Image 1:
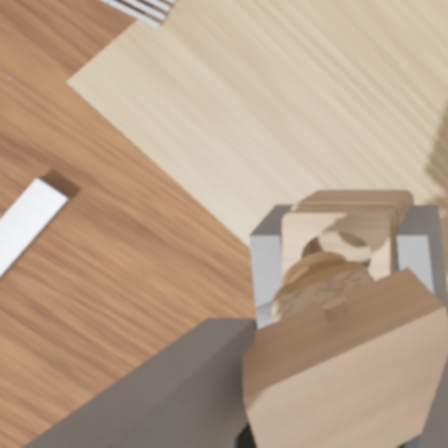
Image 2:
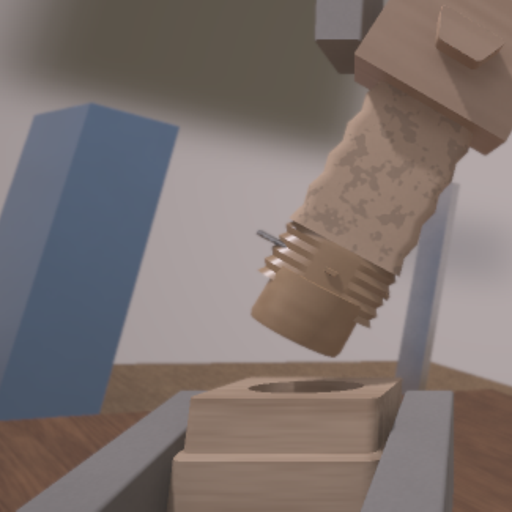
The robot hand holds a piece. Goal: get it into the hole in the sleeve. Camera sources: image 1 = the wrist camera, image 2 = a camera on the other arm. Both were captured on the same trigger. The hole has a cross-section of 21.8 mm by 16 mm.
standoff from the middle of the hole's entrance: 9.5 mm
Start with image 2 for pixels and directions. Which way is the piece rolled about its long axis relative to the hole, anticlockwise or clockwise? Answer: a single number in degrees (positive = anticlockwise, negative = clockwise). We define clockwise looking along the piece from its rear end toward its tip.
+15
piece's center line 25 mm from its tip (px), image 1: (326, 302)
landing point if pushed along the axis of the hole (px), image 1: (327, 263)
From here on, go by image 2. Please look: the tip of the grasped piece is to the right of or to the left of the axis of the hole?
left
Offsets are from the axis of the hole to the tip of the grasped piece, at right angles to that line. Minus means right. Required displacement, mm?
-3.3 mm
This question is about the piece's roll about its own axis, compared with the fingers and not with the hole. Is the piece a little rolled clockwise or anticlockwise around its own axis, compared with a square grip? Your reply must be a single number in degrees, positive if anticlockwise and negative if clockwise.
+15
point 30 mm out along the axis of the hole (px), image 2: (319, 229)
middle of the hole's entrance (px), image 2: (307, 386)
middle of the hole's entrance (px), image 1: (336, 257)
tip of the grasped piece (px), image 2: (293, 335)
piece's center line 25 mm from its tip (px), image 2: (360, 220)
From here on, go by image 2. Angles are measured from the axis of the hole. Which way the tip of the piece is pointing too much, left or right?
It points too much to the left.
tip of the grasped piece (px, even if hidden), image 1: (315, 275)
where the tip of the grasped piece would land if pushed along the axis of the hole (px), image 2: (289, 388)
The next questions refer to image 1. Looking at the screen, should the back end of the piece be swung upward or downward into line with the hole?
downward
